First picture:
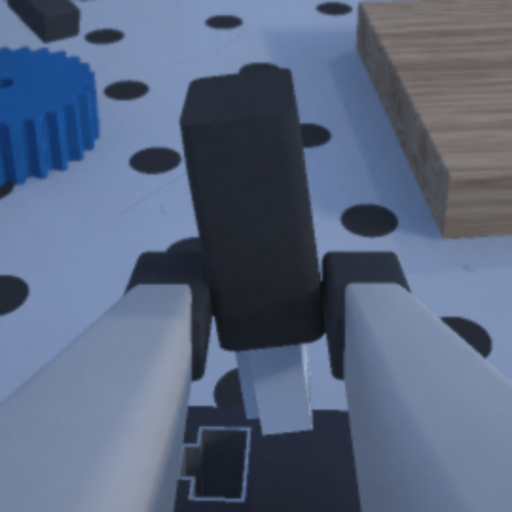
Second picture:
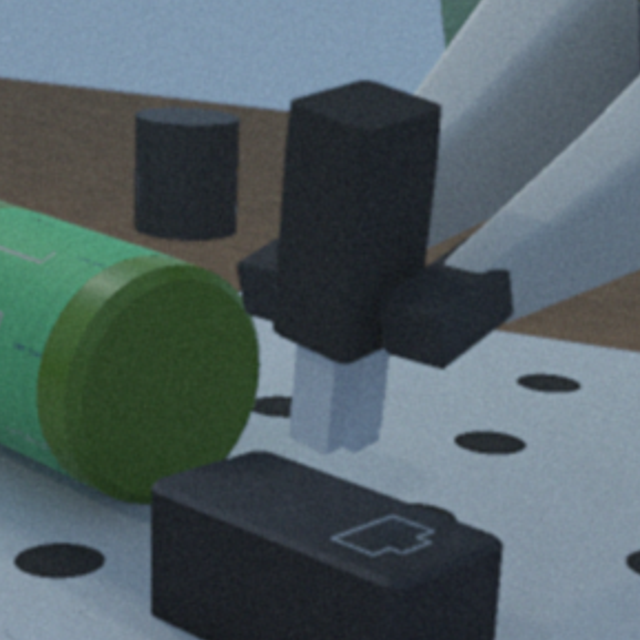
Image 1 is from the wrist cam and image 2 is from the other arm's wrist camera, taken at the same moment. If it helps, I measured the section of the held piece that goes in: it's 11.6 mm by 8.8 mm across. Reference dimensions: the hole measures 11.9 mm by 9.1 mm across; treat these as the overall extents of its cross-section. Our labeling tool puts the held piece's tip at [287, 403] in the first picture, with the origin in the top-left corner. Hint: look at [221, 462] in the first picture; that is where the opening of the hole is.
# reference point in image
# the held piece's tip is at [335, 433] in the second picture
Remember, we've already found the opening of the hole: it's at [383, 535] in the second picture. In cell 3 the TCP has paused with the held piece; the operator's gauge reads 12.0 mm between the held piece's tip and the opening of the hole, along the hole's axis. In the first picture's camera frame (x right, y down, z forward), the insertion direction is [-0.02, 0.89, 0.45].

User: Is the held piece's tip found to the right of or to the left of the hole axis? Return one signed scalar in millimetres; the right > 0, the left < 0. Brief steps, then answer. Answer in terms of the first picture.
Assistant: Tip at [287, 403], hole at [221, 462]
Gap along the axis ≈ 12.0 mm
Pushed straight in, it lands at [286, 464]
Its miss has a component of 65.4 px to the right
Scale that way ≈ 6.96 px/mm
Offset = 65.4 / 6.96 = 9.4 mm
Answer: +9.4
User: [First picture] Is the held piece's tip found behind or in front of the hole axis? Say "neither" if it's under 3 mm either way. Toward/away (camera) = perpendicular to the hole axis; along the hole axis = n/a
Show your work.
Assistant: The first picture: tip at [287, 403], hole at [221, 462]
The second picture: tip at [335, 433], hole at [383, 535]
Let g be the gap along the axis, d the offset away from the first picture's camera, and s the offset to the right in the first picture
s ≈ 9.4 mm
In the first picture it looks 6.9 mm out along the axis: 0.65 g + 0.76 d - 0.04 s = 6.9
In the second picture it looks 13.4 mm out along the axis: 0.92 g - 0.31 d + 0.22 s = 13.4
Solving: g = 12.1 mm, d = -0.7 mm
Answer: neither
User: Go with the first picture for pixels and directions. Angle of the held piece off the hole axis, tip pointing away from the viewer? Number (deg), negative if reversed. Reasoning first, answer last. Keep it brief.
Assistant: Tip at [287, 403]
30 mm back along its center line: [256, 212]
If it were straight, that would be at [290, 224]
The difference has a component of 15.9 px away from the viewer
At about 4.72 px/mm, that's 15.9 / 4.72 = 3.4 mm
Its back end leans asin(3.4 / 30) = 7° that way, so its tip points toward the viewer
Answer: -7
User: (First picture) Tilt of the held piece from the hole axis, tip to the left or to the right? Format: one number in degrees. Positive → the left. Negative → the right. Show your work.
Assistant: Tip at [287, 403]
30 mm back along its center line: [256, 212]
If it were straight, that would be at [290, 224]
The difference has a component of 32.8 px to the left
At about 8.07 px/mm, that's 32.8 / 8.07 = 4.1 mm
Its back end leans asin(4.1 / 30) = 8° that way, so its tip points to the right
Answer: -8
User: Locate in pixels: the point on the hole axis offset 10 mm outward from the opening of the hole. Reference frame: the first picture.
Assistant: [219, 412]
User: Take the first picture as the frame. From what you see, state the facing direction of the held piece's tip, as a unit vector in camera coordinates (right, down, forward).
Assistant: [0.13, 0.93, 0.35]
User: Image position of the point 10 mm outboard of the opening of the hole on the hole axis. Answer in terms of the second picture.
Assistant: [387, 465]
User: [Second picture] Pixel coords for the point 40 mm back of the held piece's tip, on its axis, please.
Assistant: [362, 150]
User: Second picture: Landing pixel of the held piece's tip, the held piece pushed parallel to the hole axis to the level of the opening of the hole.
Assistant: [331, 515]
